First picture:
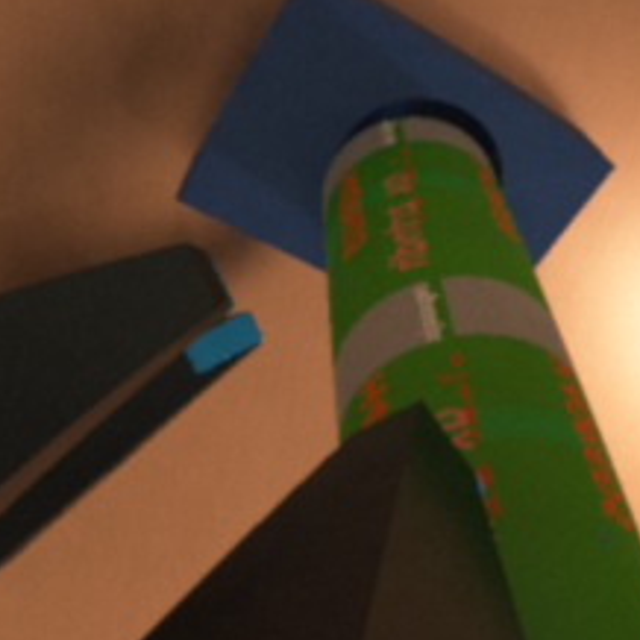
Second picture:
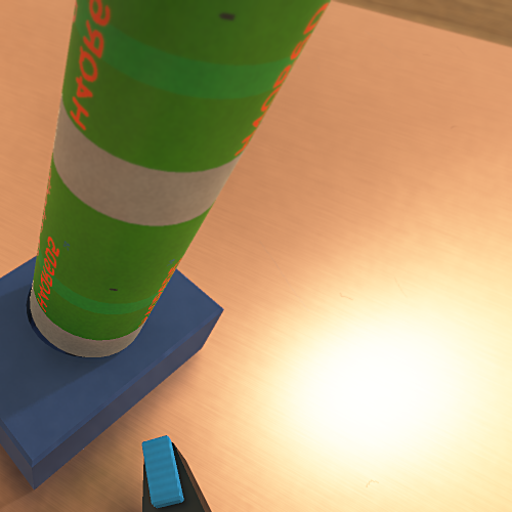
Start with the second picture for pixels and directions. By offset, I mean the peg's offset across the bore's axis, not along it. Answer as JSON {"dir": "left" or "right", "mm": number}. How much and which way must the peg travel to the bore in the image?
{"dir": "left", "mm": 0.9}
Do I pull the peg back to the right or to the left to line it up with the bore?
left
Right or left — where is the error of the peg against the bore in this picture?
Right
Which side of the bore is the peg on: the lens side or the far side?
the lens side
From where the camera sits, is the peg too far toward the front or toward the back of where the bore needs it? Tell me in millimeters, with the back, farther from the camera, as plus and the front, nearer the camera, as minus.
-2.2 mm
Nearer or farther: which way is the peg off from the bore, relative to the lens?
Nearer
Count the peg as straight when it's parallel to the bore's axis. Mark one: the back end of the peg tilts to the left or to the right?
right
